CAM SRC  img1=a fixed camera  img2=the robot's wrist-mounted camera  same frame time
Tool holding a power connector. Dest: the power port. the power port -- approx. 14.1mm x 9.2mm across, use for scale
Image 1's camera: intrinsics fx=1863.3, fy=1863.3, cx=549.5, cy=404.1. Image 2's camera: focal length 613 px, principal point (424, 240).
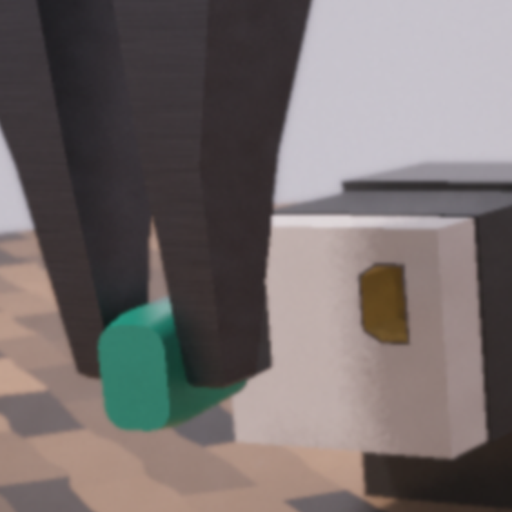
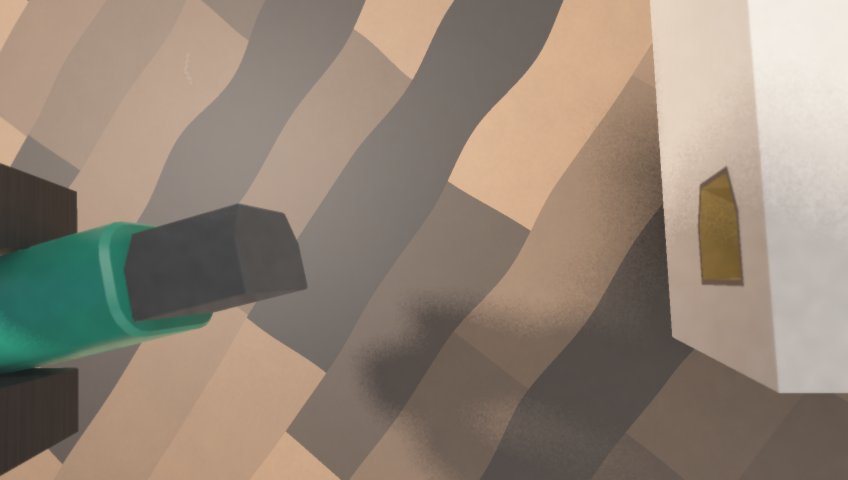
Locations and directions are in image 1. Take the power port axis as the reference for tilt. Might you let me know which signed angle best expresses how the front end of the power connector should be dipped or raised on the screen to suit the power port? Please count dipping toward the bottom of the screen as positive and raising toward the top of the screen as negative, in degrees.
+3°

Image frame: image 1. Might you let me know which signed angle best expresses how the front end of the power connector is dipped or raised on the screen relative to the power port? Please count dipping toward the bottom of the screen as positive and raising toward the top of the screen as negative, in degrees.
-3°

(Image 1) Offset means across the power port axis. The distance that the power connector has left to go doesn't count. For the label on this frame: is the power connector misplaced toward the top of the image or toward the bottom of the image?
Top

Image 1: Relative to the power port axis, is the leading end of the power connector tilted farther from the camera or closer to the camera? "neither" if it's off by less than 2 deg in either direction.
farther

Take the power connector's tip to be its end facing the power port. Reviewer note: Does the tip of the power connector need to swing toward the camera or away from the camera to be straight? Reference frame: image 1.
The tip needs to swing 11° toward the camera.

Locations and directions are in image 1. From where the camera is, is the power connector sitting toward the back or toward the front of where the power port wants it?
front

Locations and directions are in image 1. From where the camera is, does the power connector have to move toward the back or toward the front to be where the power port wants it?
back
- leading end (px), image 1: (245, 325)
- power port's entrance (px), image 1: (383, 303)
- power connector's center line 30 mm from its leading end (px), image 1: (163, 364)
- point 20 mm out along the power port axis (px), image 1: (324, 323)
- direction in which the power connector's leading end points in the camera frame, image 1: [0.26, -0.23, 0.94]
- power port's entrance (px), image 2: (716, 230)
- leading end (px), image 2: (273, 248)
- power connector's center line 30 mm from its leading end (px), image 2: (32, 313)
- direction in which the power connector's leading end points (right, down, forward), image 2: [0.95, -0.24, -0.20]
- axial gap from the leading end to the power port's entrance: 43 mm
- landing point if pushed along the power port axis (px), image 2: (727, 224)
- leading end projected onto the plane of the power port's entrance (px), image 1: (380, 281)

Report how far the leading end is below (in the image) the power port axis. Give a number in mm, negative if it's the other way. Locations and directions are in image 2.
0

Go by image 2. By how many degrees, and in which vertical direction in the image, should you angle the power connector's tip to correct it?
11° down

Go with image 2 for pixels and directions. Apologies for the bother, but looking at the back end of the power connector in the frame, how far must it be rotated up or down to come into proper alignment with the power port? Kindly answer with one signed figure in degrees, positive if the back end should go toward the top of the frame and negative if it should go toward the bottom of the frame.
+11°
